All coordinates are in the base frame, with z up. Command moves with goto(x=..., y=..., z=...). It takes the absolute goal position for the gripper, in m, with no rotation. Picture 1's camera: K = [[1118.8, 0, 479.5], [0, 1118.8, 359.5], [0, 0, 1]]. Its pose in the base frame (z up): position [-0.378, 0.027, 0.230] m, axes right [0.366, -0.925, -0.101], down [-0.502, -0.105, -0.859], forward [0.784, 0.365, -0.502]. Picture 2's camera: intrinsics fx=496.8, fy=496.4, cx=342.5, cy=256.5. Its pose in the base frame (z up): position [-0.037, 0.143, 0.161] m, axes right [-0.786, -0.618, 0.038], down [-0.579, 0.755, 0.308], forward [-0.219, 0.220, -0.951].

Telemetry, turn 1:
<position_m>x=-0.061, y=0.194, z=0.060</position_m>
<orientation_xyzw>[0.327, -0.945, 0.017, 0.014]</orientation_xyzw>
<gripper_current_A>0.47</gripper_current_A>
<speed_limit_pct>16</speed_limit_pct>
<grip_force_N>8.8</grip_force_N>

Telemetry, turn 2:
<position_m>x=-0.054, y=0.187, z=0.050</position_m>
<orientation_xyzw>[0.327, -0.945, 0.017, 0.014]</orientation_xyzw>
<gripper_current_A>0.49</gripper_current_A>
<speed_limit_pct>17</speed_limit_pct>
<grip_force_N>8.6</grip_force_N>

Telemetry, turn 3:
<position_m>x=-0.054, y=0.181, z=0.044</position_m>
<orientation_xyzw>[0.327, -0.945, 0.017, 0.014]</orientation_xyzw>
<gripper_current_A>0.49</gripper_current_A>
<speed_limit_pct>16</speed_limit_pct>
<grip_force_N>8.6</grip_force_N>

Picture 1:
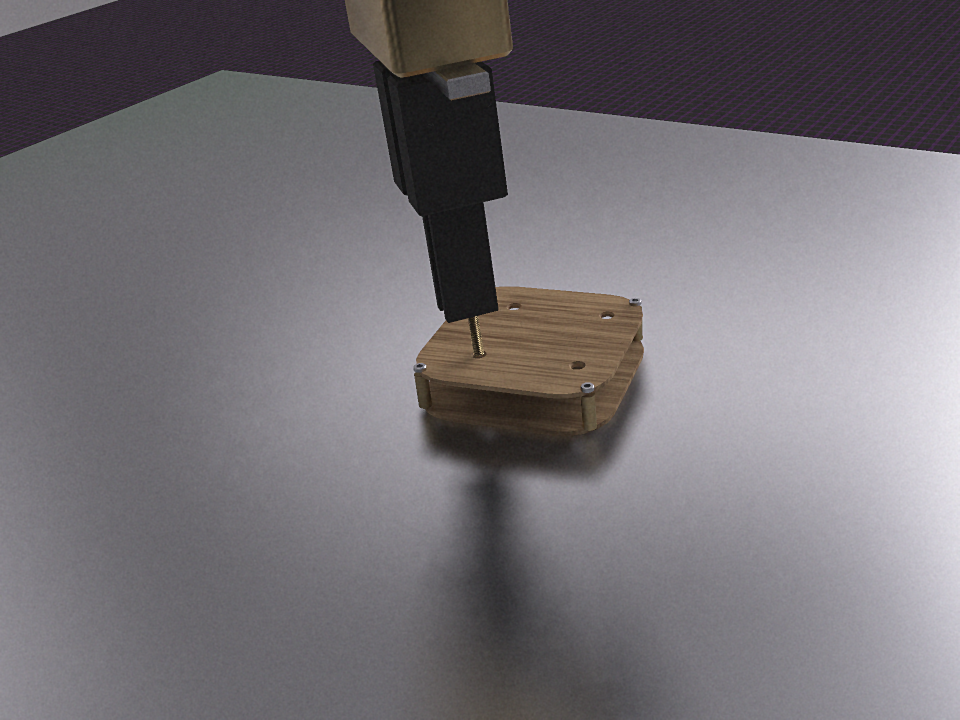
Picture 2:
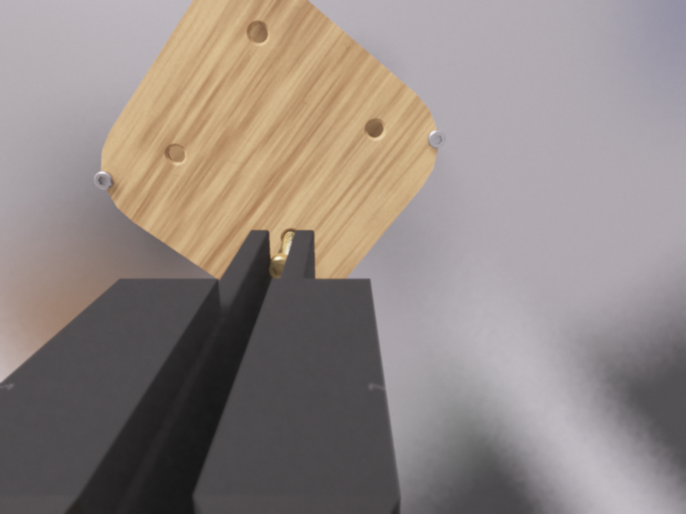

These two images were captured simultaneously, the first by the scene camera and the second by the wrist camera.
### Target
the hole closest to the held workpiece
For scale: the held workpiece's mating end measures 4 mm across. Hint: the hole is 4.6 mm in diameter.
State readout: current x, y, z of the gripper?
x=-0.054, y=0.181, z=0.044
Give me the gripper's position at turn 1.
x=-0.061, y=0.194, z=0.060
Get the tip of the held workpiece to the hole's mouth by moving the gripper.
goto(x=-0.054, y=0.181, z=0.044)
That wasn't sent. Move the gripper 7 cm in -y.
goto(x=-0.054, y=0.111, z=0.044)
